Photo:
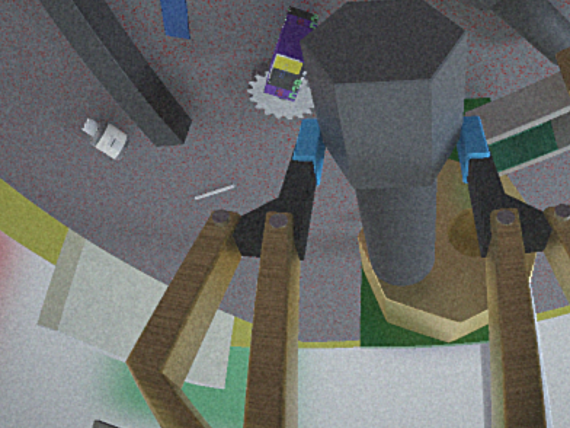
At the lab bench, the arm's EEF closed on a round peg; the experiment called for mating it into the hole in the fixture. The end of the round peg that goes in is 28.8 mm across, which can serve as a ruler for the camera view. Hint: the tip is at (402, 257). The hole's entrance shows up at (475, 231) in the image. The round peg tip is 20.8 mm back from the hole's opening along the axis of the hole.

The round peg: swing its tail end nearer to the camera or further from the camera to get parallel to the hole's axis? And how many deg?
5° nearer
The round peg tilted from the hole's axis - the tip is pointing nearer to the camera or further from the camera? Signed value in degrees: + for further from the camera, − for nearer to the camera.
-5
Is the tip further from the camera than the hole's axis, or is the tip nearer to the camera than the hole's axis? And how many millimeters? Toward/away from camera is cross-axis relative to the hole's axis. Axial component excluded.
30.2 mm nearer
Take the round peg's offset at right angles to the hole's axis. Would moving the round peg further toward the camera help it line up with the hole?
No
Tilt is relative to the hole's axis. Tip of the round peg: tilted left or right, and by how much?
Right by 4°
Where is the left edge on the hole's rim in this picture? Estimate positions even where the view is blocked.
(447, 227)
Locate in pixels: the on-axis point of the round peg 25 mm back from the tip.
(399, 230)
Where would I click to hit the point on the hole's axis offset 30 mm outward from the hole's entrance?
(484, 205)
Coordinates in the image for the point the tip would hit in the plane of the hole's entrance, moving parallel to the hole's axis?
(401, 272)
